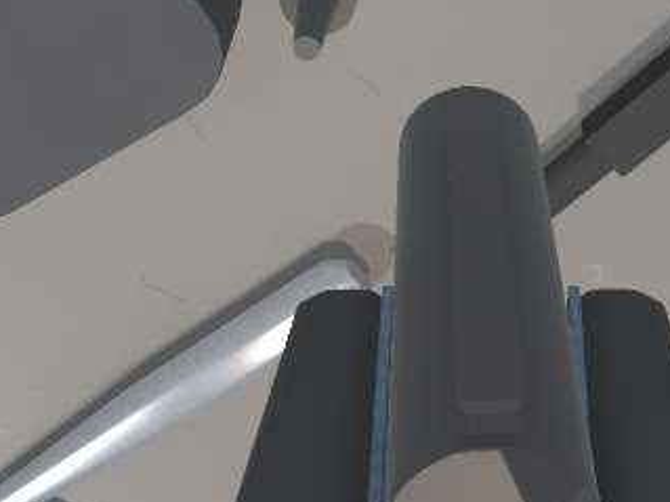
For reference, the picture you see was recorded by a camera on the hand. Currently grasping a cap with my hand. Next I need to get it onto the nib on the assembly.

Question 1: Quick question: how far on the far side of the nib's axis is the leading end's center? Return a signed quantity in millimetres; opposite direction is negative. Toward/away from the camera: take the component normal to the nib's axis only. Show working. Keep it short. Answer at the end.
Leading end at (468, 150), nib at (306, 48)
Gap along the axis ≈ 8.1 mm
Pushed straight on, it lands at (469, 109)
Its miss has a component of 40.2 px further from the camera
Scale that way ≈ 8.93 px/mm
Offset = 40.2 / 8.93 = 4.5 mm
=> +4.5
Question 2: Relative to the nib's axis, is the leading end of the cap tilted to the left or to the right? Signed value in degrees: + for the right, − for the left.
-1
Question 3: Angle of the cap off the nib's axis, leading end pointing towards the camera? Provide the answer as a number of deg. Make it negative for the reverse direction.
-6
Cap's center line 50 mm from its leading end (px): (490, 476)
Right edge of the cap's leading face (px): (537, 157)
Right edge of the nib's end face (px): (319, 50)
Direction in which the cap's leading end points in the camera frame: [-0.04, -0.46, 0.89]
